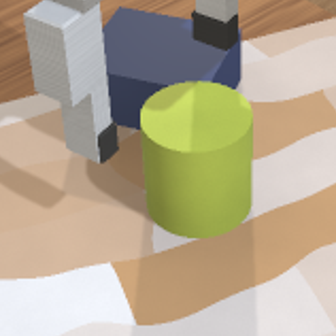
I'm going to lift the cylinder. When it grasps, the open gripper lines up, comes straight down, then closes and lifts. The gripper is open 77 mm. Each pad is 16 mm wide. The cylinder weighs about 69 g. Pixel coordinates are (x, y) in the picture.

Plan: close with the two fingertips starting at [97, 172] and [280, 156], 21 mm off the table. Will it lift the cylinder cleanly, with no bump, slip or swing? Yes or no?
Yes
